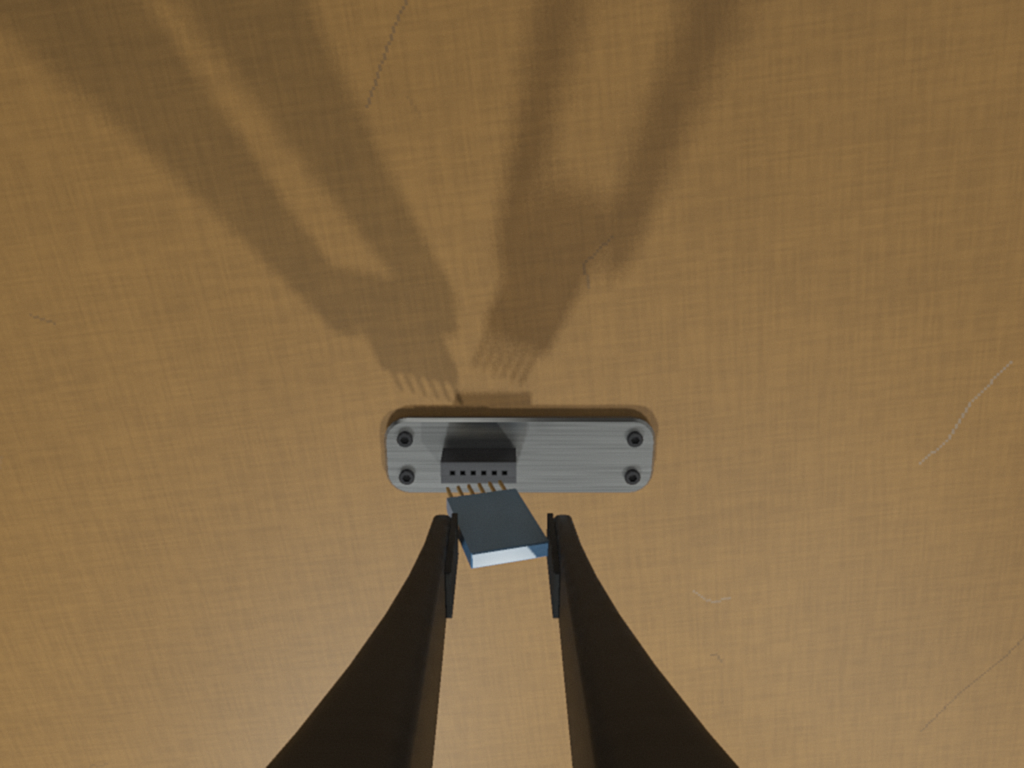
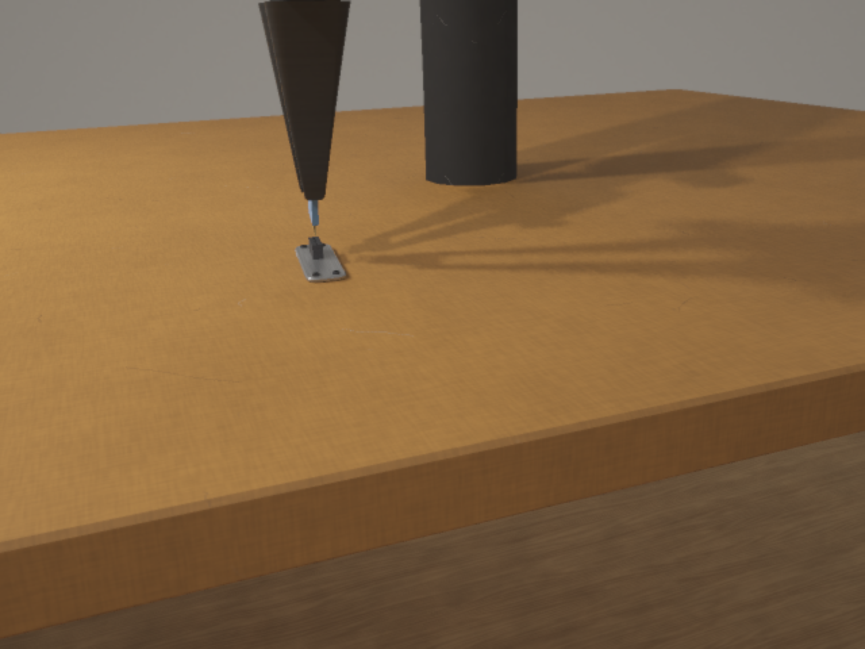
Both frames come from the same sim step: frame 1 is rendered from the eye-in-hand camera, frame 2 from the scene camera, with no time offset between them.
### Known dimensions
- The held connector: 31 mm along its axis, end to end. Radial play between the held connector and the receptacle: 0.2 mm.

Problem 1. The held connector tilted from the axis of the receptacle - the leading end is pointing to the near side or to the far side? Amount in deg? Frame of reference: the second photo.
far side, 16 deg
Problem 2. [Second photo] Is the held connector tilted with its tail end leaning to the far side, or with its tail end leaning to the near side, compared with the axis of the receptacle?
near side
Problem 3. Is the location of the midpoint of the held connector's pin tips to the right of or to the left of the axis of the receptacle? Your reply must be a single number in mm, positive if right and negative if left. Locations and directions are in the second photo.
-0.2
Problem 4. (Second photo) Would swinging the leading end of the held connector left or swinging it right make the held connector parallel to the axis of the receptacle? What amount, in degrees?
right, 1 deg
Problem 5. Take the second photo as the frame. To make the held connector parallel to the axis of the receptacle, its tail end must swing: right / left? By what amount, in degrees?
left, 1 deg
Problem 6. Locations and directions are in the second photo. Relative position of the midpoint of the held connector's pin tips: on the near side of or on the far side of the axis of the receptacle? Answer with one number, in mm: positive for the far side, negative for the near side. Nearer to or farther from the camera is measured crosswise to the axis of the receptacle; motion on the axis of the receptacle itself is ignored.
+0.9
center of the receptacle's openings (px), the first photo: [478, 473]
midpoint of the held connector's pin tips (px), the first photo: [473, 484]
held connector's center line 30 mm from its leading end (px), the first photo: [509, 553]
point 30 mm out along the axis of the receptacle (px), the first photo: [474, 539]
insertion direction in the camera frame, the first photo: [0.00, -0.35, 0.94]
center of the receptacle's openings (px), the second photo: [315, 240]
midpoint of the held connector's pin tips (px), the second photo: [314, 229]
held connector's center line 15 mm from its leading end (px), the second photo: [313, 205]
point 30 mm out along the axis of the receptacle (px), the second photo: [311, 187]
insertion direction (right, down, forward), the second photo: [0.03, 0.94, 0.35]
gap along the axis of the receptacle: 5.9 mm
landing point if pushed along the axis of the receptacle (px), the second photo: [315, 240]
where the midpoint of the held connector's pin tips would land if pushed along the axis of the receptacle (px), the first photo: [474, 473]
